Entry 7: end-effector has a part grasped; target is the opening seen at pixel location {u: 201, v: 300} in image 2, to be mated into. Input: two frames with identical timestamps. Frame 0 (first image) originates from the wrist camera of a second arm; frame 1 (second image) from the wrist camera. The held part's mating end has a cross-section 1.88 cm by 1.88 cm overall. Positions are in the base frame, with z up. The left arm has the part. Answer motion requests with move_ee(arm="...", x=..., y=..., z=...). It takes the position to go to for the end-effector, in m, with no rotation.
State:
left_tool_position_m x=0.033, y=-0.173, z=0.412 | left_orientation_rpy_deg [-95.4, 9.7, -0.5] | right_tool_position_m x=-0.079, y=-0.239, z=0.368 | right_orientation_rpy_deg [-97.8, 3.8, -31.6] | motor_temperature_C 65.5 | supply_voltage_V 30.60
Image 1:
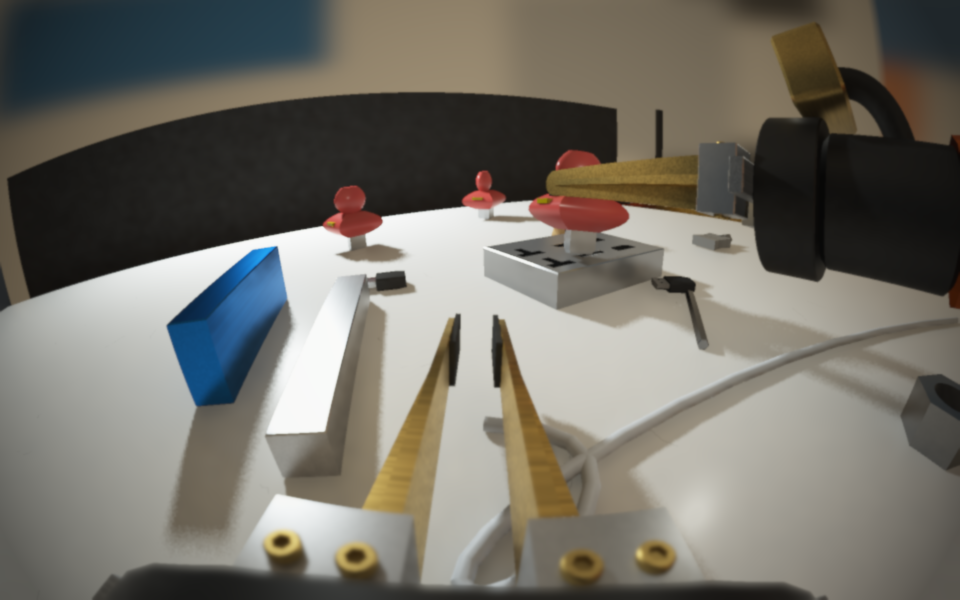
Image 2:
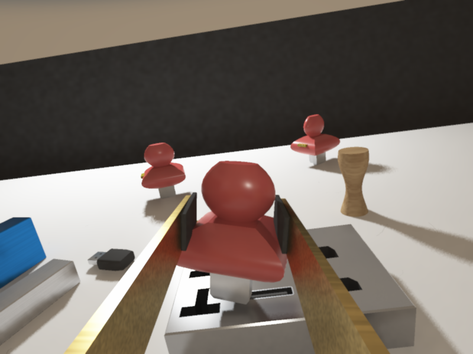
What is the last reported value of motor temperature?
65.5 C

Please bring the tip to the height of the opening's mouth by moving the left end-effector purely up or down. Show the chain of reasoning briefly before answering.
Now at x=0.033, y=-0.173, z=0.412
Move by x=0.000, y=0.000, z=-0.003
x: 0.033 + 0.000 = 0.033
y: -0.173 + 0.000 = -0.173
z: 0.412 - 0.003 = 0.409
Answer: move_ee(arm="left", x=0.033, y=-0.173, z=0.409)

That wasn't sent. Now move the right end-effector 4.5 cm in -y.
move_ee(arm="right", x=-0.079, y=-0.284, z=0.368)
